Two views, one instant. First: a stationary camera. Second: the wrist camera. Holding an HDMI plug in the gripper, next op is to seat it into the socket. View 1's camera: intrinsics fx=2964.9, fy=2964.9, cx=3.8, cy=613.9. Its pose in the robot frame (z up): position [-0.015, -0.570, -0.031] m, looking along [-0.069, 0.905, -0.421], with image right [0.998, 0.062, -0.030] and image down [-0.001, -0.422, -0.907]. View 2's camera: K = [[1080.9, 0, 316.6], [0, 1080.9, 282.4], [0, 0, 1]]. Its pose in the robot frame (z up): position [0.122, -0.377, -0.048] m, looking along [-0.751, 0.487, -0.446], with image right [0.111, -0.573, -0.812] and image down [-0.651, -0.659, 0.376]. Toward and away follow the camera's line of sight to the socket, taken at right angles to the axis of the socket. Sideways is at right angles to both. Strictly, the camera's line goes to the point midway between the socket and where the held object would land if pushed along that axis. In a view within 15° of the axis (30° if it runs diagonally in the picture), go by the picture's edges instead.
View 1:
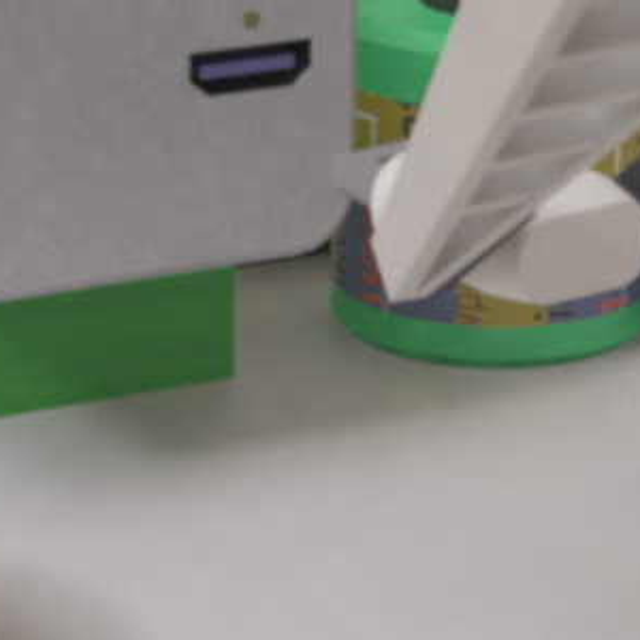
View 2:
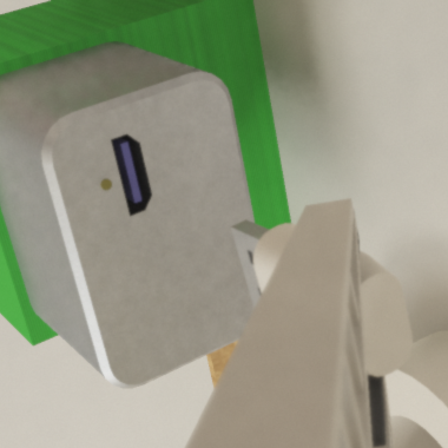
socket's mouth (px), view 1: [250, 68]
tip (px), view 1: [393, 165]
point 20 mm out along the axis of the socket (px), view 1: [335, 112]
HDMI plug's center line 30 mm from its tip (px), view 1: [575, 248]
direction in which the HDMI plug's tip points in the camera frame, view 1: [-0.43, -0.37, 0.83]
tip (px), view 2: [254, 262]
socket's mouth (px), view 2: [133, 173]
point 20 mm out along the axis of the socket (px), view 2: [187, 204]
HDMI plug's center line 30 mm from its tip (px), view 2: [375, 321]
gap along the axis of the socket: 39 mm
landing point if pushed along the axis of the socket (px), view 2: [137, 193]
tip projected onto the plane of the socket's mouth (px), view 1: [218, 72]

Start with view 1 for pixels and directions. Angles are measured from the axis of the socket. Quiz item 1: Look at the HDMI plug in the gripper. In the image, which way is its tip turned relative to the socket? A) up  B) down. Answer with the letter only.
B

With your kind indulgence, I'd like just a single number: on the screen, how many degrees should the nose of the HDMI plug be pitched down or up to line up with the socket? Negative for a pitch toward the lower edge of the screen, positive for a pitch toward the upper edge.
+2°

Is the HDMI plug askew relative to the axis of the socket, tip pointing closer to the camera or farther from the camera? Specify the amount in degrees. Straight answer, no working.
closer, 3°

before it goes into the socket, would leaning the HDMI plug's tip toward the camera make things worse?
yes

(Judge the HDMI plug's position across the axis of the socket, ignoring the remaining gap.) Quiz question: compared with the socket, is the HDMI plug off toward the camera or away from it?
Toward it

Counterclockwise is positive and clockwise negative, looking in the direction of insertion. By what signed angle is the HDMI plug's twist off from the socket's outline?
+3°

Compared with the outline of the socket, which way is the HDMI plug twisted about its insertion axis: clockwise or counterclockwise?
It's twisted counterclockwise.
